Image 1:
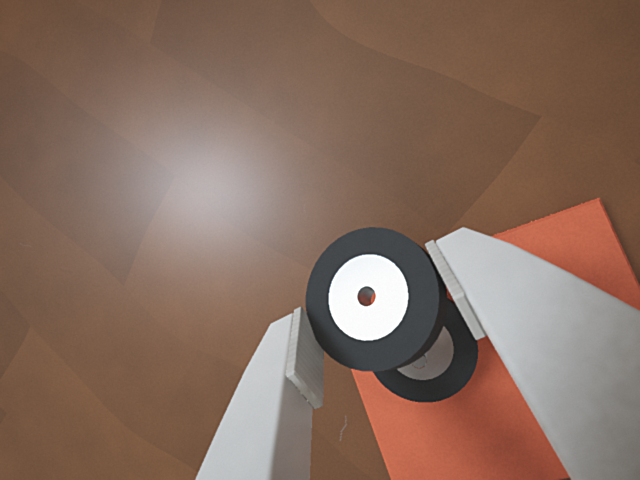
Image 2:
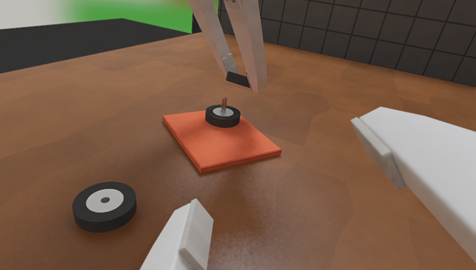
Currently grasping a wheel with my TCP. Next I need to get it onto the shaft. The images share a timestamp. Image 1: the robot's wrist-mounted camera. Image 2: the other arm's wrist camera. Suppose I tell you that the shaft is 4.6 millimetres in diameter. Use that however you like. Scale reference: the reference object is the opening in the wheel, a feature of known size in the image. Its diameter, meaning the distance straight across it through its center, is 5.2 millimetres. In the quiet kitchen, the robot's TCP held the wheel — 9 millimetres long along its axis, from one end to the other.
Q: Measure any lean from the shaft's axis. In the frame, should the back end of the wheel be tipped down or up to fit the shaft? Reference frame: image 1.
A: down
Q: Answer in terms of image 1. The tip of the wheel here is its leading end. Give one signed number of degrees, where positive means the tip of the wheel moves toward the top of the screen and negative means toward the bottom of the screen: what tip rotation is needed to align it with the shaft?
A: 13
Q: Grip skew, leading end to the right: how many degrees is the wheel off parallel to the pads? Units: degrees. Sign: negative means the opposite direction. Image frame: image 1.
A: 7
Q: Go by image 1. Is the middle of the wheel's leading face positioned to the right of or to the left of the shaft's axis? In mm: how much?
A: left, 9.3 mm
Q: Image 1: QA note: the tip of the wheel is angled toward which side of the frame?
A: Right
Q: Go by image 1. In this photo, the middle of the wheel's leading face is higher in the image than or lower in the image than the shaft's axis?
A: higher
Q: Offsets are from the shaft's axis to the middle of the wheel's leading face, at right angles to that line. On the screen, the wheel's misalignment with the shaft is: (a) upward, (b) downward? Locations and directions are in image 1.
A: (a) upward
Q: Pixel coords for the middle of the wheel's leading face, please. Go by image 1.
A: (380,300)
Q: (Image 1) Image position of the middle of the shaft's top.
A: (418,360)
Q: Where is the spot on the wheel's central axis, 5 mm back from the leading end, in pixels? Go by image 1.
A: (372,298)
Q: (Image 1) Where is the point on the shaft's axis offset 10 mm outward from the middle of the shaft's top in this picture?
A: (417,371)
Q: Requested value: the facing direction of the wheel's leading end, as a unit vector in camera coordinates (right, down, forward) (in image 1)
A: [0.50, 0.24, 0.83]
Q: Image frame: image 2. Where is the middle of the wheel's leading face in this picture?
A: (242,85)
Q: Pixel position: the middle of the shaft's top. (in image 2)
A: (224,97)
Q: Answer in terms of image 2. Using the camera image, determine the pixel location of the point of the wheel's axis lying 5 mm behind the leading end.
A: (243,80)
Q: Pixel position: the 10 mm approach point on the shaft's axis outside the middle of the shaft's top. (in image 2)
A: (225,87)
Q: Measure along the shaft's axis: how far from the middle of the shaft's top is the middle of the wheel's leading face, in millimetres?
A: 10.2 mm
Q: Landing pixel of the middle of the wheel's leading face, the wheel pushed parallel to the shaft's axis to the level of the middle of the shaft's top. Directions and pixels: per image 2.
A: (241,95)
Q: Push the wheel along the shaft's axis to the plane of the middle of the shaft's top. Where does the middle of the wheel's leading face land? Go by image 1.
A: (384,295)
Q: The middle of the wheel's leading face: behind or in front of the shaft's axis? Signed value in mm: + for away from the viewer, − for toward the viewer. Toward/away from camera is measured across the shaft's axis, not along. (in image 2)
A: 12.6
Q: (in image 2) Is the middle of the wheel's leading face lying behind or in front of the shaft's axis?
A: behind
